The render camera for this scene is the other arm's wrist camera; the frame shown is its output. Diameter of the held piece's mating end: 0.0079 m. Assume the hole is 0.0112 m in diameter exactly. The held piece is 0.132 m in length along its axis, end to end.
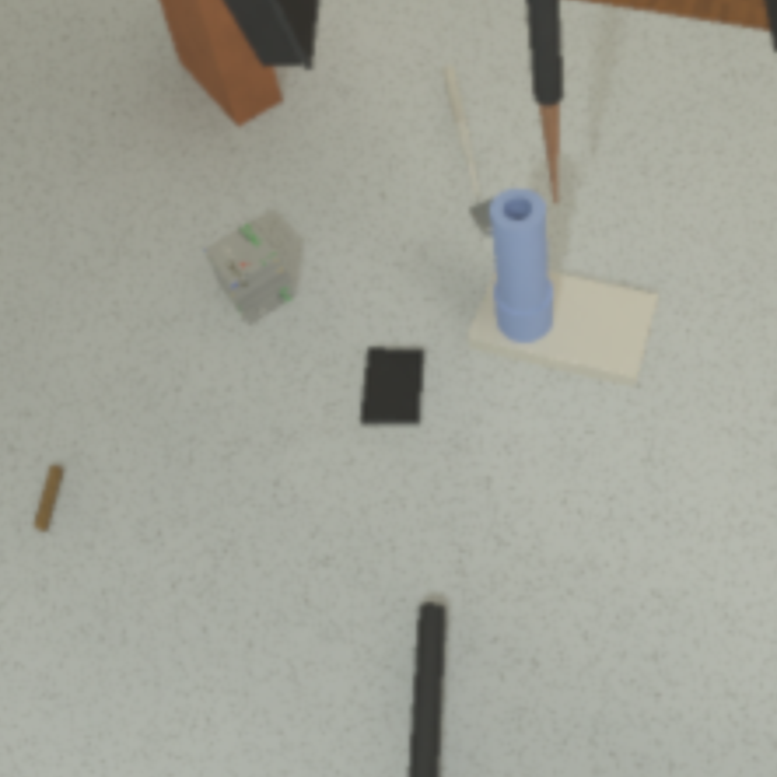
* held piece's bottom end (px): (555, 203)
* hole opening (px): (517, 208)
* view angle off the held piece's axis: 43 degrees
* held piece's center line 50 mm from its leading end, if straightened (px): (554, 104)
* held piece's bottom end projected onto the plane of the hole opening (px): (555, 203)

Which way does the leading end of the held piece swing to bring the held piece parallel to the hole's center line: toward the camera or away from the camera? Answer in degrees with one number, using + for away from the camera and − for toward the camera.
2

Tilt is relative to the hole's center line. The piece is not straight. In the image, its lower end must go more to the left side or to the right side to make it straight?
left

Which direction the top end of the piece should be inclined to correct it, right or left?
It should be inclined to the right.
